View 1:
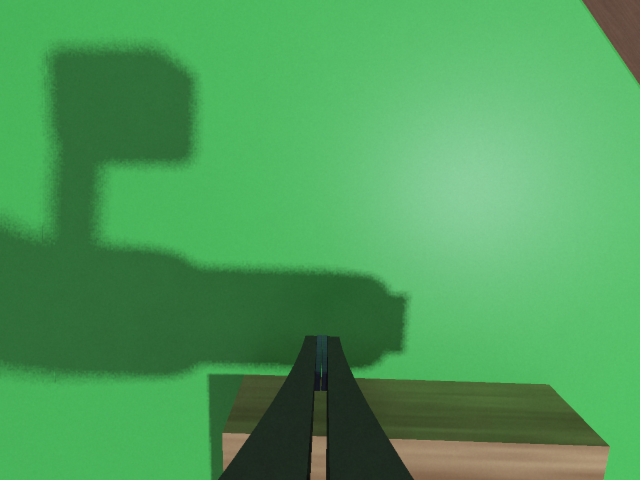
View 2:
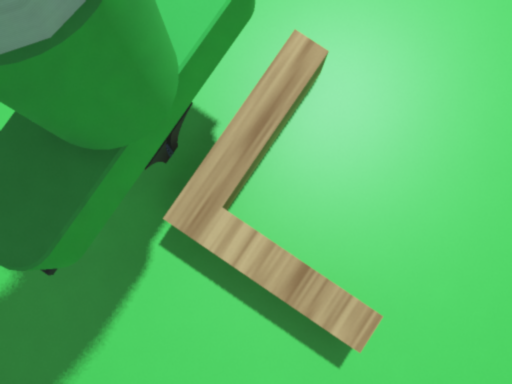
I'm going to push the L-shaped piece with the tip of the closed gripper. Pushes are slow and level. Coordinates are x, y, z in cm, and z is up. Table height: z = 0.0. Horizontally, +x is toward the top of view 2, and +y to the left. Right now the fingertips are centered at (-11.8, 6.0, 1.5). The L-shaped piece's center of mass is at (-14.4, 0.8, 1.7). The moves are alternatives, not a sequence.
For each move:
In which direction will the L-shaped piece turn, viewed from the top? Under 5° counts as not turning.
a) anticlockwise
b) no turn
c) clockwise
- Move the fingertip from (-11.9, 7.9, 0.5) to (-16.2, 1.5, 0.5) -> a
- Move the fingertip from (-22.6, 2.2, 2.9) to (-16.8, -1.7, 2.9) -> a
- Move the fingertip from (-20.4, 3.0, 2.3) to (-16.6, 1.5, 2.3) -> b
